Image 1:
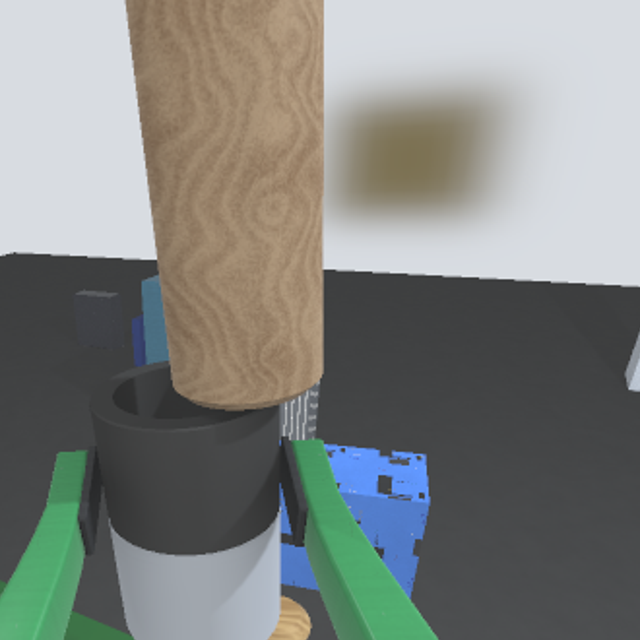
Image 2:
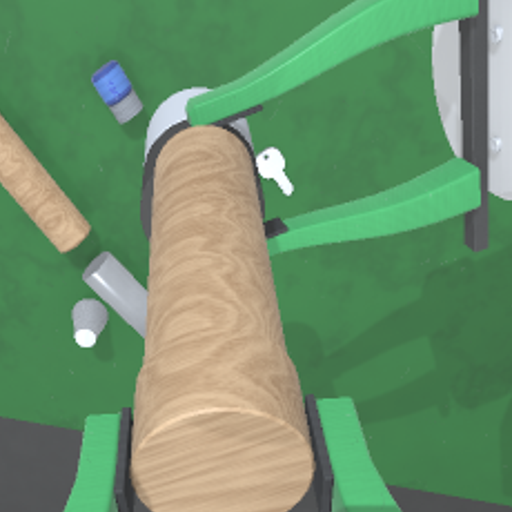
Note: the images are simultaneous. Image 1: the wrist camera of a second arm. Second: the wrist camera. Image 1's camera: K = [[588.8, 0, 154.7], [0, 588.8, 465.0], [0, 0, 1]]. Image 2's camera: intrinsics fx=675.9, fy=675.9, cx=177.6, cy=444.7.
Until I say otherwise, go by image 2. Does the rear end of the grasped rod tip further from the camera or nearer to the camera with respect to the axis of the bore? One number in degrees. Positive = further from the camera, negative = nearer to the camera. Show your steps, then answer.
If it were straight, the grasped rod would be seen about 22° from end-on
It's seen about 24° from end-on
Its rear end leans 24 - 22 = 2° further from the camera, so its tip points nearer to the camera
Final answer: 2
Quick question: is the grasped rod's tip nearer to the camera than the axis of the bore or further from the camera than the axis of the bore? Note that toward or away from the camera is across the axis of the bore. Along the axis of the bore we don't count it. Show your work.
Image 2: tip at (203, 173), bore at (202, 213)
Image 1: tip at (246, 384), bore at (183, 388)
Let g be the gap along the axis, d the offset away from image 2's camera, and s the offset to the right in image 2
s ≈ 1.1 mm
In image 2 it looks -11.8 mm out along the axis: 0.42 g + 0.91 d - 0.01 s = -11.8
In image 1 it looks -0.2 mm out along the axis: 0.93 g + 0.08 d - 0.36 s = -0.2
Solving: g = 1.4 mm, d = -13.6 mm
Final answer: Nearer
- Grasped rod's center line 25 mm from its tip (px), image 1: (238, 257)
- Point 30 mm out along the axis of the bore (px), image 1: (170, 240)
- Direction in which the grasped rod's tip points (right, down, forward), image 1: [0.13, 0.87, 0.47]
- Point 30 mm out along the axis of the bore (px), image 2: (205, 259)
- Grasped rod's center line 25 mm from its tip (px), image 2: (205, 211)
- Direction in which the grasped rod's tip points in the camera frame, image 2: [0.00, -0.71, 0.70]
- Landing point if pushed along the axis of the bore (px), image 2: (203, 171)
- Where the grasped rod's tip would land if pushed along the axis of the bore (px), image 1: (246, 390)
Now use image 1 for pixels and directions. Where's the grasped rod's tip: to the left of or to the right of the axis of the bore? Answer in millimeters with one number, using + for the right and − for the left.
13.2
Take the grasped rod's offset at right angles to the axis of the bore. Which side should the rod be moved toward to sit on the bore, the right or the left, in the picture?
left
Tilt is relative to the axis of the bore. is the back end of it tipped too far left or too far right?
left
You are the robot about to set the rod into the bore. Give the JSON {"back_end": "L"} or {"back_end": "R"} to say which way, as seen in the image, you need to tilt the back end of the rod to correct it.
{"back_end": "R"}
